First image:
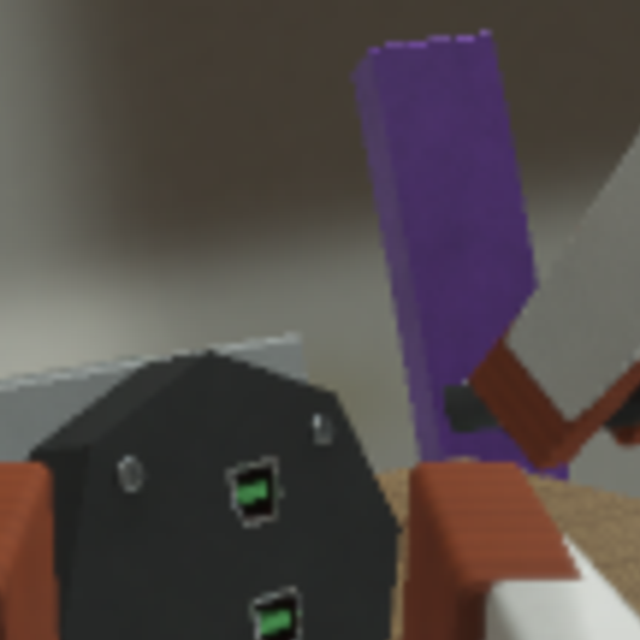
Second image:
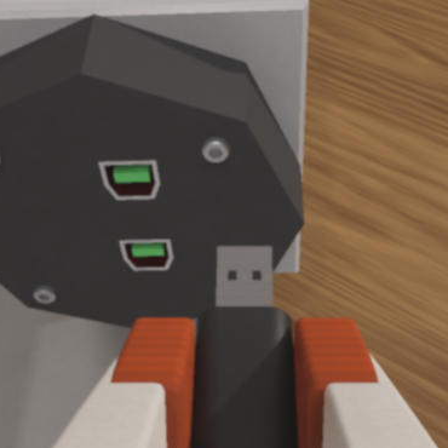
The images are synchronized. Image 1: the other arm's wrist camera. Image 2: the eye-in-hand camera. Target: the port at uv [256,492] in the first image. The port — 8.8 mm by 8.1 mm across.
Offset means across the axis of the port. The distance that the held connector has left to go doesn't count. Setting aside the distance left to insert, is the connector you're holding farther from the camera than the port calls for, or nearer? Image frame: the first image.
Farther

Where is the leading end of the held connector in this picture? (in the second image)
x=244, y=261

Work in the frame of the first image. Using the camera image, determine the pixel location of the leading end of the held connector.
x=460, y=407

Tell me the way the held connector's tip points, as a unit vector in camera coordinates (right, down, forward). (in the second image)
[0.00, -0.80, 0.60]

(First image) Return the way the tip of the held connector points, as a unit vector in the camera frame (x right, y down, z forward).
[-0.65, 0.07, 0.75]

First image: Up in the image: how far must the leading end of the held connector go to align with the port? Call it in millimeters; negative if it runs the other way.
-11

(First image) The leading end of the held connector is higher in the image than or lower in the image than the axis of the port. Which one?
higher

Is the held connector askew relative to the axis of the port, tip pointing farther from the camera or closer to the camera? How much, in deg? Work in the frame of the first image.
0°

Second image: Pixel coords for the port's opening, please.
x=131, y=180

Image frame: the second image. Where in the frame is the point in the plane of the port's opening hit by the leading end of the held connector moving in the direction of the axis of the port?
x=244, y=143

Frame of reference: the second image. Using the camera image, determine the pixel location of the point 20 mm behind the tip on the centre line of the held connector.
x=244, y=374

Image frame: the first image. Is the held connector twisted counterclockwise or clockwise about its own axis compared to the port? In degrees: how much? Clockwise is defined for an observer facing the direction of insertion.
2° clockwise

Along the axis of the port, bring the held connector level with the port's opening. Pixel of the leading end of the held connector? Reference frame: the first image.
x=339, y=421

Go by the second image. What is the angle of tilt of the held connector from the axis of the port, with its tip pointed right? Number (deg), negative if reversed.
0

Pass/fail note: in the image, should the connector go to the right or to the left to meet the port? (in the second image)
To the left
